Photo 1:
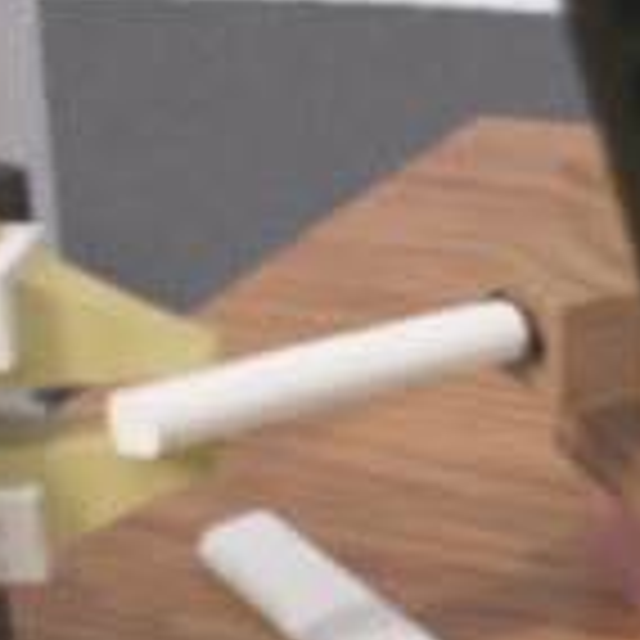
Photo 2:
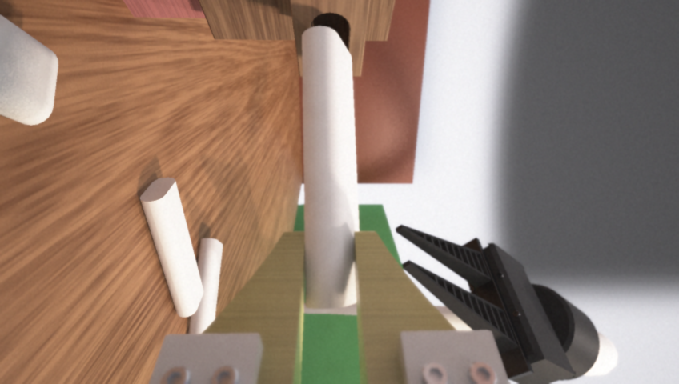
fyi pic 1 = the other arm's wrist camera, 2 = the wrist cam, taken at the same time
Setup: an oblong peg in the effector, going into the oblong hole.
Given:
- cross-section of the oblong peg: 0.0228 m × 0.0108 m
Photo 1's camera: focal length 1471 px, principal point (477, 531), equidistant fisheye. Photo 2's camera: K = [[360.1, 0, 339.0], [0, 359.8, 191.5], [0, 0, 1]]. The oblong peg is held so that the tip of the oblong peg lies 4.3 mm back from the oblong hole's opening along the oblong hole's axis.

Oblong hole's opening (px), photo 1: (516, 330)
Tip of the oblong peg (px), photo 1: (490, 332)
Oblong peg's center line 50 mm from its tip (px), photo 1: (265, 389)
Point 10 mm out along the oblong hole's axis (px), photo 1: (470, 339)
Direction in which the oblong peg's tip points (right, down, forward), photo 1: [0.82, -0.27, 0.51]
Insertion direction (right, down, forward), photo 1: [0.89, -0.23, 0.39]
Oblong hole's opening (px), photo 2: (330, 43)
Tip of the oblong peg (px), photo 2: (327, 48)
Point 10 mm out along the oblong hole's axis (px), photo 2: (330, 68)
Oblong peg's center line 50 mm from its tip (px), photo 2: (332, 207)
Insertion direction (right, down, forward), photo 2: [-0.01, -0.94, 0.33]
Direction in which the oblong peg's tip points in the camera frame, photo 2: [-0.03, -0.98, 0.19]
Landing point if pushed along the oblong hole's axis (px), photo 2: (327, 37)
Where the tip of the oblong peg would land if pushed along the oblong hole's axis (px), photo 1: (510, 329)

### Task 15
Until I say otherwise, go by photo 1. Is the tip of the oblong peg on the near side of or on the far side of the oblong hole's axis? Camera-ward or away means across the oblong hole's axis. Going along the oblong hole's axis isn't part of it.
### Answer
Far side

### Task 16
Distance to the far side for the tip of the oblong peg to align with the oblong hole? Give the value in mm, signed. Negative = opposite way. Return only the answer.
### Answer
-2

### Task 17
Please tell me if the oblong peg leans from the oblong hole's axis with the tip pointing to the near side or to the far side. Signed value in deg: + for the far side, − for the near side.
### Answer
+8

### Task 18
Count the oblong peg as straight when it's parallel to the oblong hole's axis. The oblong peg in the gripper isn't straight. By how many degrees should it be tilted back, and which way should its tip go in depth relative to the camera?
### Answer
8°, tip toward the camera

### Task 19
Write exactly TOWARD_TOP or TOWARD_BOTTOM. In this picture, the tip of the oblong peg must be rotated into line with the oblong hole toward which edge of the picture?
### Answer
TOWARD_BOTTOM

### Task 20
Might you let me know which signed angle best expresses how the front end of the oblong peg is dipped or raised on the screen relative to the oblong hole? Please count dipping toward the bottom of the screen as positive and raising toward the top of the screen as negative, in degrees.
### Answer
-2°

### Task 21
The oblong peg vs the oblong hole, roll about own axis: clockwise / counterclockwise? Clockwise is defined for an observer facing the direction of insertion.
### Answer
Counterclockwise

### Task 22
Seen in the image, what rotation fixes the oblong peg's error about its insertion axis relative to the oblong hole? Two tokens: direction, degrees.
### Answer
clockwise 22

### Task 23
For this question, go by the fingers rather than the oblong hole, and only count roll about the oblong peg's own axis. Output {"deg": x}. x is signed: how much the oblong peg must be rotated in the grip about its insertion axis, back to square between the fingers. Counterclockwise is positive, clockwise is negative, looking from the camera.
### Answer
{"deg": -22}
